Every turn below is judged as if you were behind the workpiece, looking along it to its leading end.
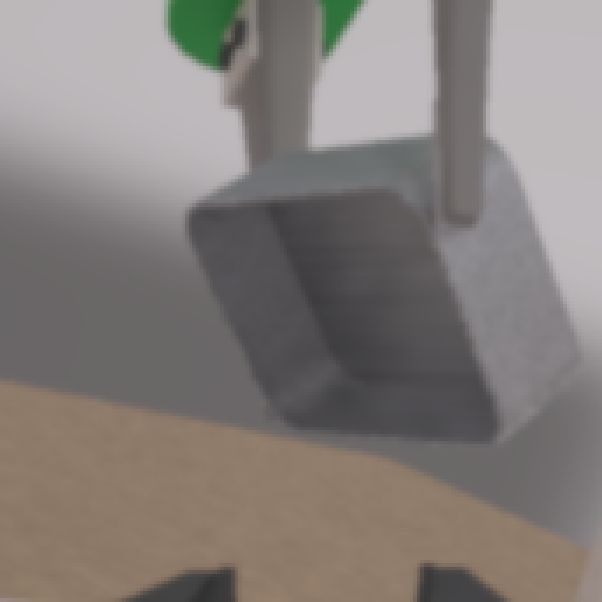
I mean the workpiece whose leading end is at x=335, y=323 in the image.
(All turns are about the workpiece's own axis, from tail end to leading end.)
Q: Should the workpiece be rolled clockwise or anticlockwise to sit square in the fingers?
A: Clockwise
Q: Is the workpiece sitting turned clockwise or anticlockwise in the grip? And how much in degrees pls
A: Anticlockwise, 28 deg
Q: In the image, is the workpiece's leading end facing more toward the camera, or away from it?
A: Toward
